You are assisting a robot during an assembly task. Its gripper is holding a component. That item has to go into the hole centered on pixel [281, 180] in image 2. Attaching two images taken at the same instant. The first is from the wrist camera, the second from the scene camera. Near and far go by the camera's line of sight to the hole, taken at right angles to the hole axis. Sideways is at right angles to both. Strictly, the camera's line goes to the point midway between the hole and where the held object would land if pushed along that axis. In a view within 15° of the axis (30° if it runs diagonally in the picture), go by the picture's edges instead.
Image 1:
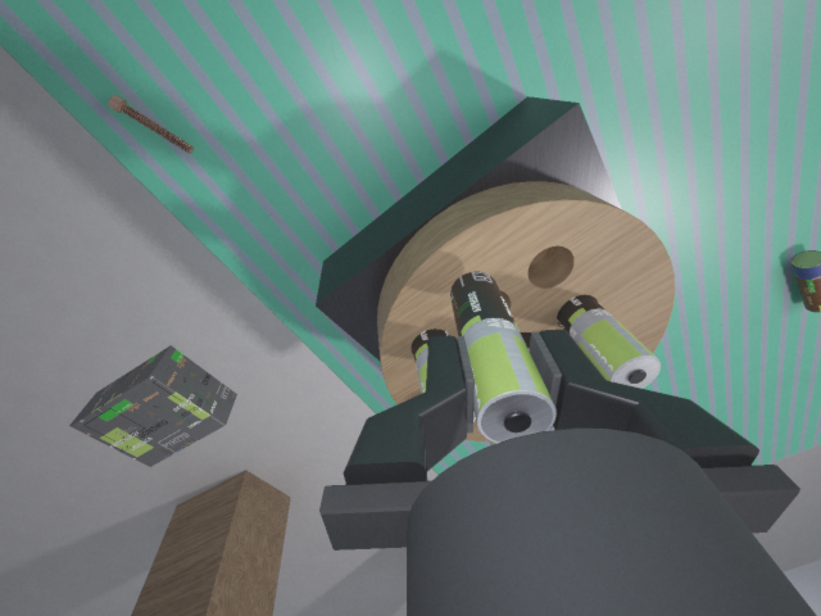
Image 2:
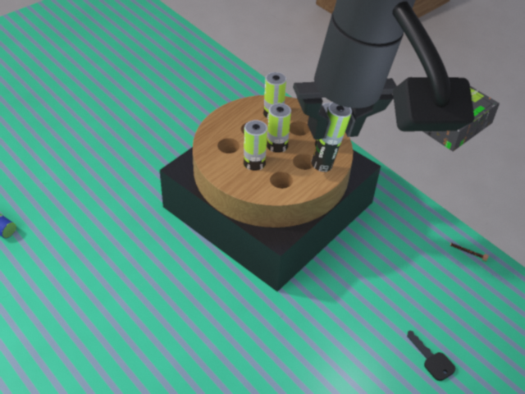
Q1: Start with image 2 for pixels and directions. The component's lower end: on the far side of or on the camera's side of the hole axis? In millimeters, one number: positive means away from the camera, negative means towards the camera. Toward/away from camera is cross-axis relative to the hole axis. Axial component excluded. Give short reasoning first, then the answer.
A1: Image 2: leading end at [321, 164], hole at [281, 180]
Image 1: leading end at [473, 292], hole at [551, 268]
Let g be the gap along the axis, d the offset away from image 2's camera, and s the offset to the right in image 2
s ≈ 36.4 mm
In image 2 it looks 18.3 mm out along the axis: 0.7 g + 0.72 d - 0.03 s = 18.3
In image 1 it looks 29.6 mm across the axis (down is positive): 0.92 d + 0.4 s = 29.6
Solving: g = 10.9 mm, d = 16.3 mm
Final answer: 16.3

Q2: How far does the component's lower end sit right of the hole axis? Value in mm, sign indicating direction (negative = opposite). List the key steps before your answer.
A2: Leading end at [321, 164], hole at [281, 180]
Gap along the axis ≈ 10.9 mm
Pushed straight in, it lands at [320, 172]
Its miss has a component of 38.2 px right
Scale that way ≈ 1.05 px/mm
Offset = 38.2 / 1.05 = 36.4 mm
Final answer: 36.4

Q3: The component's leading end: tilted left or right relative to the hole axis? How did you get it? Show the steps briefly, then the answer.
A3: Leading end at [321, 164]
50 mm back along its center line: [334, 125]
If it were straight, that would be at [327, 124]
The difference has a component of 7.1 px right
At about 1.12 px/mm, that's 7.1 / 1.12 = 6.3 mm
Its back end leans asin(6.3 / 50) = 7° that way, so its leading end points left
Final answer: left
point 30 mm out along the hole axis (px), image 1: [585, 302]
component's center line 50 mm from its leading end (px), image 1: [499, 369]
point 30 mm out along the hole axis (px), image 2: [283, 157]
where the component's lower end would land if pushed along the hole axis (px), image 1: [467, 280]

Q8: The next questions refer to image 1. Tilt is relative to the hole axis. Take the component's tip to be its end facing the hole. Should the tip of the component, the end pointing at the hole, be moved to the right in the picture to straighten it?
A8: No

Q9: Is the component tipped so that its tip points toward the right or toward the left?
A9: Its tip points toward the right.
